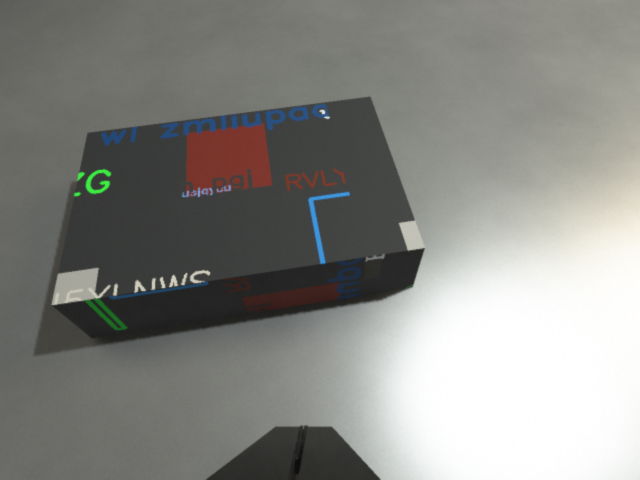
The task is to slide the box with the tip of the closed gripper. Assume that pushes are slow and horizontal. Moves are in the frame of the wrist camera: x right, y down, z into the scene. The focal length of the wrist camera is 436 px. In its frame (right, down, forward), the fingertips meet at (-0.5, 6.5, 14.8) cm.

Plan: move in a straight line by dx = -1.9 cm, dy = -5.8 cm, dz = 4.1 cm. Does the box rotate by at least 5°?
No.

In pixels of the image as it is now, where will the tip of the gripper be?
(263, 256)

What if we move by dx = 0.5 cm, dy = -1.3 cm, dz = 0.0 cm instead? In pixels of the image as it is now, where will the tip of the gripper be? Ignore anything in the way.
(317, 394)

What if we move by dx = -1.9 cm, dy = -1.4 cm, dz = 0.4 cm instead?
(251, 388)
